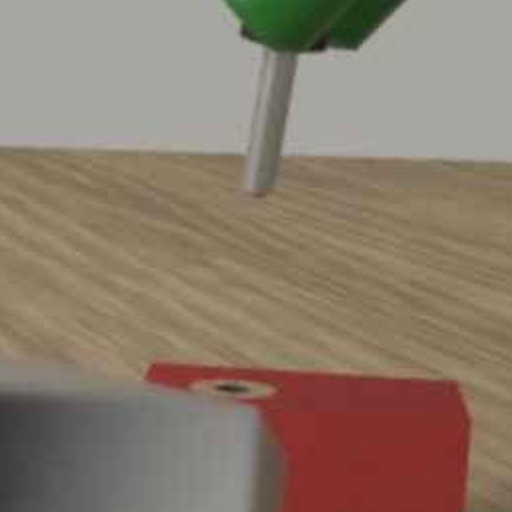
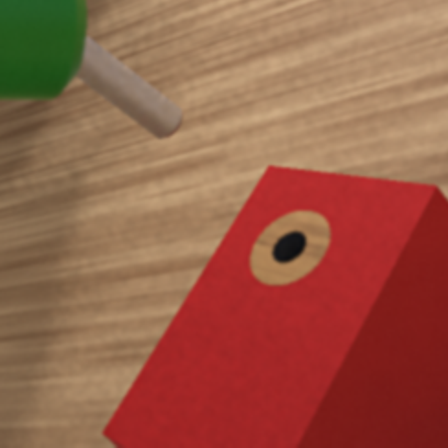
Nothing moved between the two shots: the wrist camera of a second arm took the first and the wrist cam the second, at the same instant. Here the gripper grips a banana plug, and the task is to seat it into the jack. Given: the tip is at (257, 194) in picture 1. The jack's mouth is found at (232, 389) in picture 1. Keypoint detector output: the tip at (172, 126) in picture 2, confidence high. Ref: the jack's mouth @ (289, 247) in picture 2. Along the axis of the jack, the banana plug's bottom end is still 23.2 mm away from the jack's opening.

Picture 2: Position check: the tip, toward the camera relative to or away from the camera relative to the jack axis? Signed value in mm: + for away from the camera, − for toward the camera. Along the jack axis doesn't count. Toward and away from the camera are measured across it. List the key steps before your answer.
Picture 2: tip at (172, 126), jack at (289, 247)
Picture 1: tip at (257, 194), jack at (232, 389)
Let g be the gap along the axis, d the offset away from picture 2's camera, and s the offset to the right in picture 2
s ≈ -0.7 mm
In picture 2 it looks 16.6 mm out along the axis: 0.77 g + 0.64 d = 16.6
In picture 1 it looks 23.0 mm out along the axis: 0.98 g - 0.17 d + 0.09 s = 23.0
Solving: g = 23.2 mm, d = -2.0 mm
Final answer: -2.0
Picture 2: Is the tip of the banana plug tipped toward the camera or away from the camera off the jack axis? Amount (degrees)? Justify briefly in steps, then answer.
If it were straight, the banana plug would be seen about 59° from end-on
It's seen about 64° from end-on
Its upper end leans 64 - 59 = 5° away from the camera, so its tip points toward the camera
Final answer: Toward, 5 degrees
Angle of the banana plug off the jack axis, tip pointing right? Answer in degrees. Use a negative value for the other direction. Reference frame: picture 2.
10
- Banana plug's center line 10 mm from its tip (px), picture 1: (271, 110)
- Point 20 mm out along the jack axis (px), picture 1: (241, 222)
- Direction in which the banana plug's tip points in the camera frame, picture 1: [-0.17, 0.89, 0.43]
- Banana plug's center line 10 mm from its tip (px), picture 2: (102, 72)
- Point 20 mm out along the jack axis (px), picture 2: (188, 134)
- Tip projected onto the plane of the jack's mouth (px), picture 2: (292, 260)
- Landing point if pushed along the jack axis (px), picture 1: (246, 387)
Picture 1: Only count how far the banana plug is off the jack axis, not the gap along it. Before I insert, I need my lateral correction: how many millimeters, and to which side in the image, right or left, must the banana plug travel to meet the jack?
1.6 mm, left
